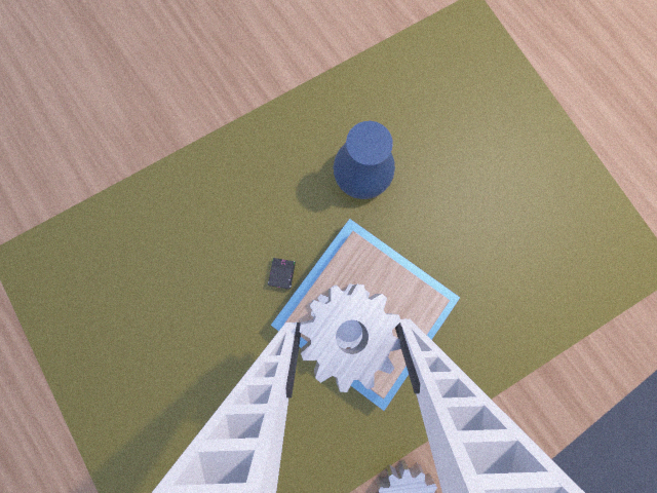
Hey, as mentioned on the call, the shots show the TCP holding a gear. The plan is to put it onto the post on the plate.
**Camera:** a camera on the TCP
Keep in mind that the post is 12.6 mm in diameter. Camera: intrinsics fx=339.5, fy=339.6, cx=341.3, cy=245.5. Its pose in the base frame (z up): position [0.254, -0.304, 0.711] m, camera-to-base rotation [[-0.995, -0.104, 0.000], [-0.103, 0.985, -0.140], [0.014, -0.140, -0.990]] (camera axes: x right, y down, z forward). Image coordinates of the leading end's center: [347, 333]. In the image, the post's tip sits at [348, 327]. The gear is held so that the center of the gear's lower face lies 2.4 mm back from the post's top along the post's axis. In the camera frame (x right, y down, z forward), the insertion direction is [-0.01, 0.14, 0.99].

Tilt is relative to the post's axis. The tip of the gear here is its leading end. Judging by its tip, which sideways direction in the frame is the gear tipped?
Left
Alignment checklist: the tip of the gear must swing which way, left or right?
right
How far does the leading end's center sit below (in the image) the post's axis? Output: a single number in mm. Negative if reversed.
2.2
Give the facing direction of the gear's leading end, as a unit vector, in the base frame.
[0.11, 0.02, -0.99]
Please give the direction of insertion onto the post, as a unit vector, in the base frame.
[0.00, 0.00, -1.00]
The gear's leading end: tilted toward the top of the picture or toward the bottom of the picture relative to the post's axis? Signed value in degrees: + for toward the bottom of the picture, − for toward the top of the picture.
0.3
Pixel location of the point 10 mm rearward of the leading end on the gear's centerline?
[351, 335]
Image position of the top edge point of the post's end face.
[348, 313]
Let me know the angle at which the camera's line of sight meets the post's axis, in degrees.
5.8
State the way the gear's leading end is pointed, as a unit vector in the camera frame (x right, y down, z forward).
[-0.12, 0.14, 0.98]
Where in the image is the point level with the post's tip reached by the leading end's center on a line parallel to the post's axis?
[347, 332]
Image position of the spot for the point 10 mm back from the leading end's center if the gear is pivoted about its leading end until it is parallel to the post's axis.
[348, 336]
